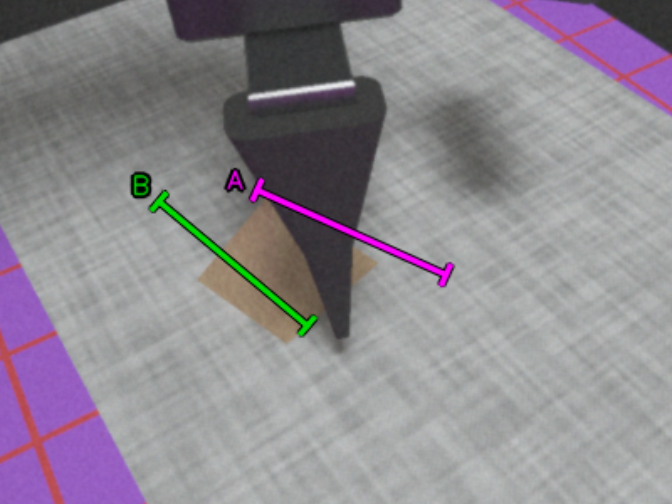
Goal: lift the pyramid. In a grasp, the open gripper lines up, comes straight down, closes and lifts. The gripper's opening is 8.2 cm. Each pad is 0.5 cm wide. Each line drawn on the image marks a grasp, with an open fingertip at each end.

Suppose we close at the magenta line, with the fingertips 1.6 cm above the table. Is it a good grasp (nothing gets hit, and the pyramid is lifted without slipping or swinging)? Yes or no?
No
